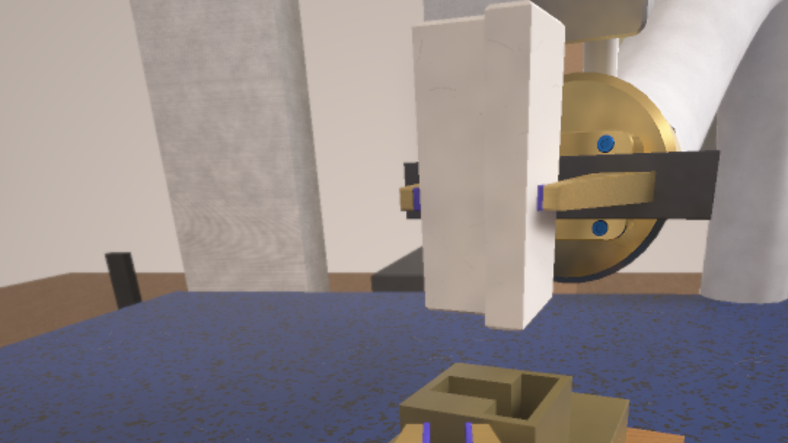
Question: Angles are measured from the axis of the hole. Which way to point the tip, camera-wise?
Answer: Toward the camera.
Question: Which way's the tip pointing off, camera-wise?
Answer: Away from the camera.
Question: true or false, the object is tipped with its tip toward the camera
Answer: false
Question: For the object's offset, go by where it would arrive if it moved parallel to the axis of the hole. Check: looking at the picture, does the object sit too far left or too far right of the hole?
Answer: Too far left
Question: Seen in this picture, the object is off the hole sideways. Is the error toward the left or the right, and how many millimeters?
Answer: Toward the left, 1 mm
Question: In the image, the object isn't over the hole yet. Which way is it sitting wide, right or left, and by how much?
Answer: Left, 1 mm
